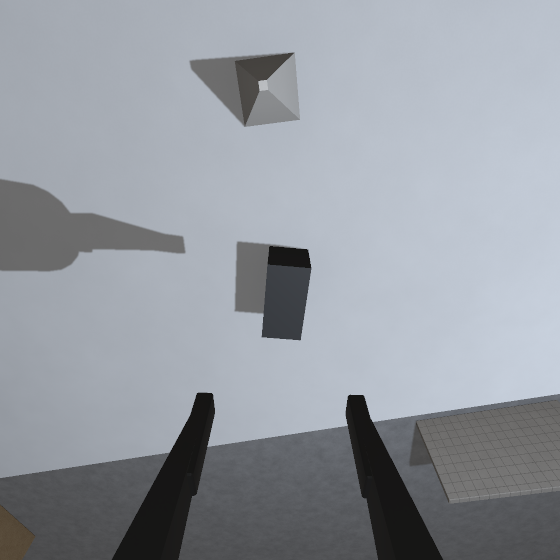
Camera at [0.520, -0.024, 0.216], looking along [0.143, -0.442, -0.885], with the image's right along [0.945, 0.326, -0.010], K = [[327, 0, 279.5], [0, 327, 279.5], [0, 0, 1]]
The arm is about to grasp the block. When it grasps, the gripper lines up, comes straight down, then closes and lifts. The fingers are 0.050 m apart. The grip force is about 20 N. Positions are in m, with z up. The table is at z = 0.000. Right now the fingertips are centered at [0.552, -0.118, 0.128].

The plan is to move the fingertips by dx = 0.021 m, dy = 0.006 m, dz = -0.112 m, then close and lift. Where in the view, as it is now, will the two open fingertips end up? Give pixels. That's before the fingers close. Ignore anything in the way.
[276, 273] and [350, 274]

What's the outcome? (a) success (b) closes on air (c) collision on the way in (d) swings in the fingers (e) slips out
c
